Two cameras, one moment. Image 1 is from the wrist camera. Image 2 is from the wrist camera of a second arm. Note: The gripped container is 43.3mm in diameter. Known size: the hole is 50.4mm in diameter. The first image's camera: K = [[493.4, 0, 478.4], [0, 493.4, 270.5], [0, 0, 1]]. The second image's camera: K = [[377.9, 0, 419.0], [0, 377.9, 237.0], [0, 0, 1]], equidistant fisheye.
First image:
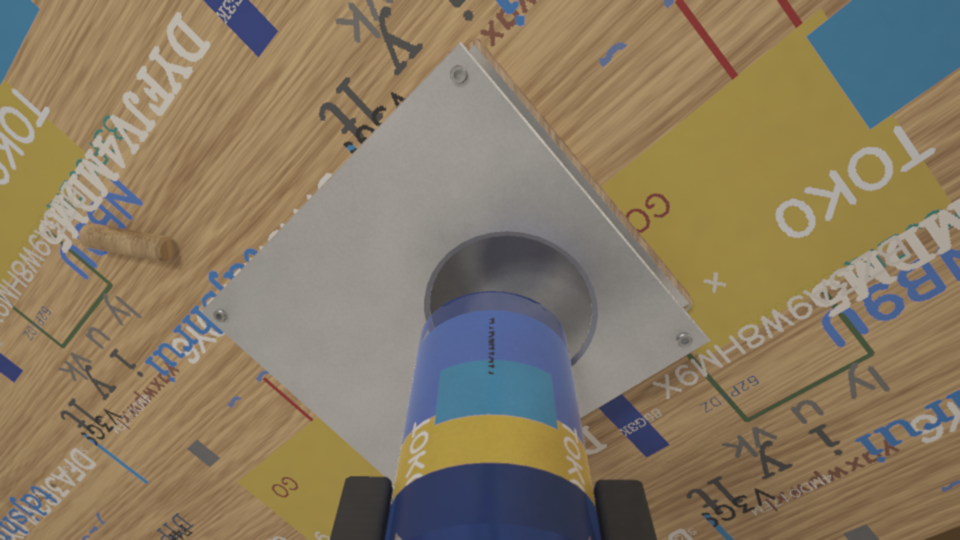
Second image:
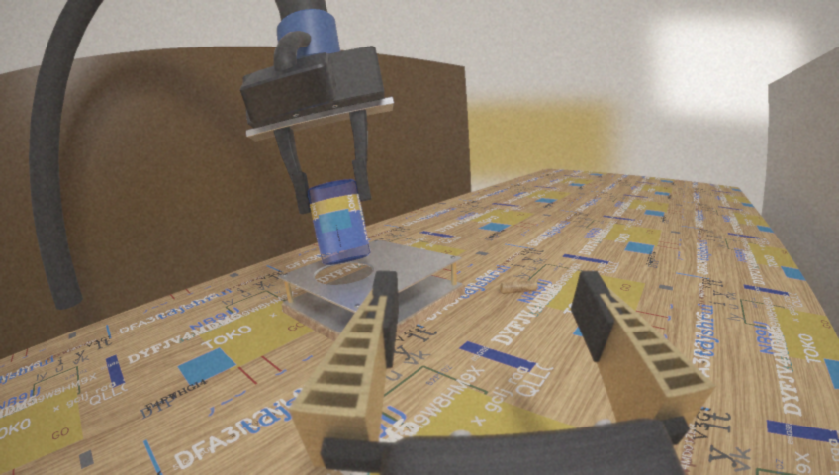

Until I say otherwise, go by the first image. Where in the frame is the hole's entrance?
(508, 314)

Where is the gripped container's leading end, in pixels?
(492, 344)

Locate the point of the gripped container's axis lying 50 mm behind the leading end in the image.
(492, 507)

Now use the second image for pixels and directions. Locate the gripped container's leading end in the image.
(346, 259)

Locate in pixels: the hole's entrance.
(343, 272)

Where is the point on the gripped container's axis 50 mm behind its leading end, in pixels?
(335, 203)

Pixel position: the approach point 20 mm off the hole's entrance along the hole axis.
(340, 250)

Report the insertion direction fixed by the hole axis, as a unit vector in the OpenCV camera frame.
[0.06, 0.96, 0.29]

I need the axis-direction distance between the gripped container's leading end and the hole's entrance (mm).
8.7 mm

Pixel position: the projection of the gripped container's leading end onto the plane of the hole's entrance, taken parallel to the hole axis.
(348, 269)

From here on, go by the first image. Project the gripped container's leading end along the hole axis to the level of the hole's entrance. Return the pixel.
(495, 329)

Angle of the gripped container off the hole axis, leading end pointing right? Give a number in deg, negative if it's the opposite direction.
-8

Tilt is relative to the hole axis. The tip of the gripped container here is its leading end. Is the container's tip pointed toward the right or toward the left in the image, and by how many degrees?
Toward the left, 8°

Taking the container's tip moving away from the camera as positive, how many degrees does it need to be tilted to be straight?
12°

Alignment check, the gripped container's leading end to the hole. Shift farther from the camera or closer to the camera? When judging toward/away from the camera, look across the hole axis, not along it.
closer
